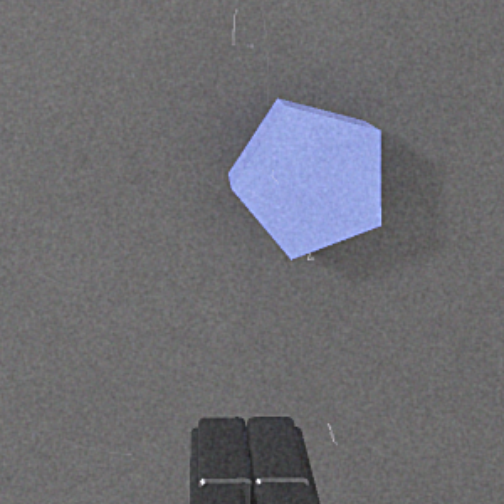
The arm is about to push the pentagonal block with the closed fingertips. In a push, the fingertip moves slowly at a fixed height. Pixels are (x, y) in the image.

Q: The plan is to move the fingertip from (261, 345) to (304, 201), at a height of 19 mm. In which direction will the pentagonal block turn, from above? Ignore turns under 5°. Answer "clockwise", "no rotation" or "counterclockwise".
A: no rotation
